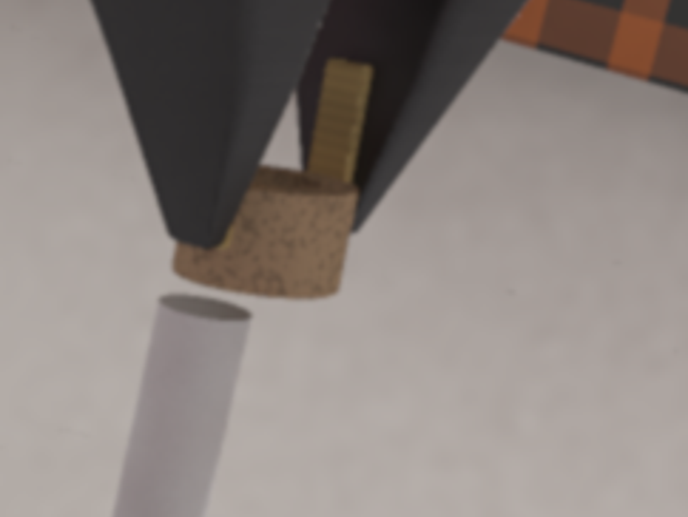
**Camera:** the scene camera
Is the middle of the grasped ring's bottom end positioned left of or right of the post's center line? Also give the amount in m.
0.0059 m right

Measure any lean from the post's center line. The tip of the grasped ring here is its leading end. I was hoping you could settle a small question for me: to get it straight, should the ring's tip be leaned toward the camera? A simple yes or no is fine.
No

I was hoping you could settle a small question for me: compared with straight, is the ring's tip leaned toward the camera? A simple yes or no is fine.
Yes

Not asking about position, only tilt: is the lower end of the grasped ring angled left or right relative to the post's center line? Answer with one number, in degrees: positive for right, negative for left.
2.6

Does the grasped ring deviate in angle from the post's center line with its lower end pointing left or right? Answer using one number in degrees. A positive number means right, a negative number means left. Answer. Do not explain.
2.6

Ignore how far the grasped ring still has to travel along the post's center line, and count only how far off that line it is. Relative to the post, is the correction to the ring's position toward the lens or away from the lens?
Toward the lens
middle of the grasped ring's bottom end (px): [254, 280]
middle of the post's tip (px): [205, 307]
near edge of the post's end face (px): [202, 318]
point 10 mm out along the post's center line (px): [220, 238]
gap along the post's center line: 0.0035 m
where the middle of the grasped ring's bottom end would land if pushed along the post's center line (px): [249, 304]
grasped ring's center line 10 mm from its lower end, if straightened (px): [270, 211]
